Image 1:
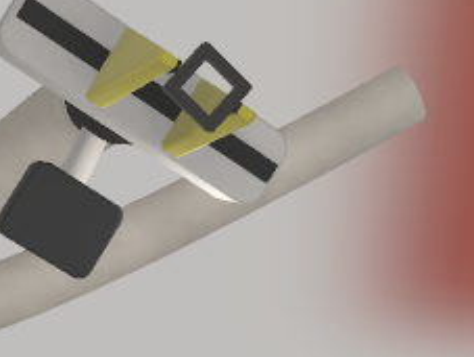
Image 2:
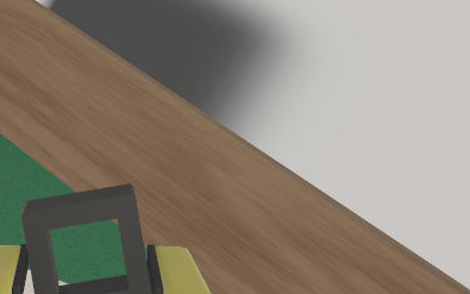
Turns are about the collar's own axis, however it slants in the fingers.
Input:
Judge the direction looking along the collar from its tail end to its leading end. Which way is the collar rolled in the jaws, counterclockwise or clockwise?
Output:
counterclockwise
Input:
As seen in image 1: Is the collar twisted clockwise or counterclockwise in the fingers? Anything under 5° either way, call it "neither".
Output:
clockwise
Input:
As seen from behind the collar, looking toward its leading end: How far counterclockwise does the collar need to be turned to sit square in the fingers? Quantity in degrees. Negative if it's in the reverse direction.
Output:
-10
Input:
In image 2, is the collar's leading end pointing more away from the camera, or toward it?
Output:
away
